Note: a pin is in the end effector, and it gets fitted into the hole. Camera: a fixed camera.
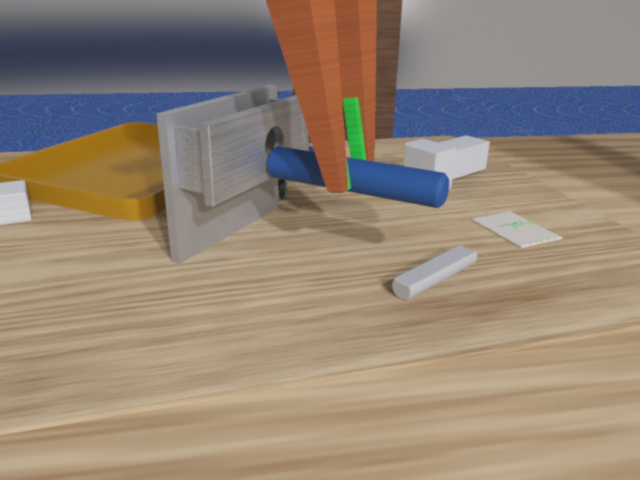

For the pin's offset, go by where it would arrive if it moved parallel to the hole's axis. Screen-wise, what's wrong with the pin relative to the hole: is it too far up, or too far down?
It's too far down on the screen.

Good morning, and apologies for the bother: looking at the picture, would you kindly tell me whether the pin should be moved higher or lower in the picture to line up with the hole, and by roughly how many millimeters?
Higher, by 7.9 mm

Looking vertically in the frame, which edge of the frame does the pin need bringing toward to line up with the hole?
The top edge
